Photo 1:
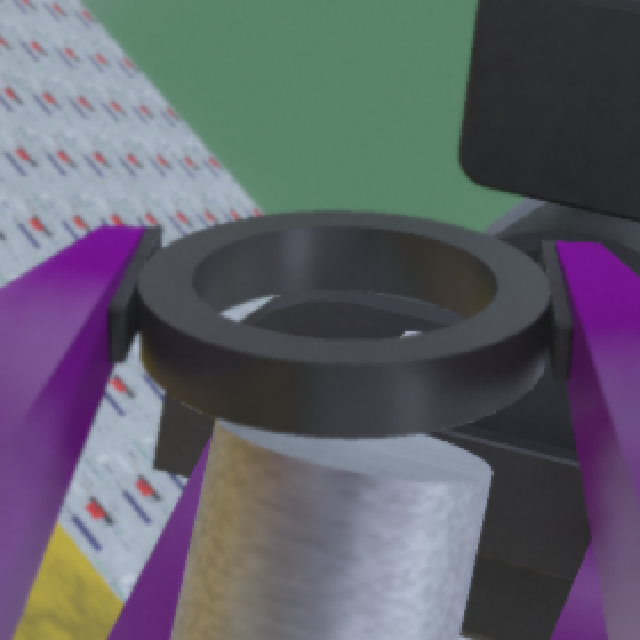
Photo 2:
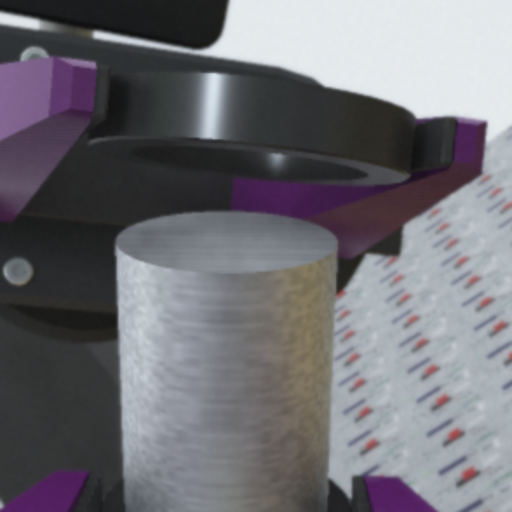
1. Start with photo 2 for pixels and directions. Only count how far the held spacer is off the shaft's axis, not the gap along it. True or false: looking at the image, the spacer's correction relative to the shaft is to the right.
False
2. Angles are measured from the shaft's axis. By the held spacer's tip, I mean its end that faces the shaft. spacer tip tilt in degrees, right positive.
-5
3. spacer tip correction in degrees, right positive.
5
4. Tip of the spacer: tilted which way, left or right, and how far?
5° to the left
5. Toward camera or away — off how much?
1.5 mm away from the camera.
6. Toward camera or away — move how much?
1.5 mm toward the camera.
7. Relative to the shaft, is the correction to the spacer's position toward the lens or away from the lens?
Toward the lens
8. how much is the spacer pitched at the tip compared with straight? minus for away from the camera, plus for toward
+18°
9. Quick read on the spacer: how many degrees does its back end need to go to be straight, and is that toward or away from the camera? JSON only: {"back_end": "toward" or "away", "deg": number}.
{"back_end": "toward", "deg": 18}
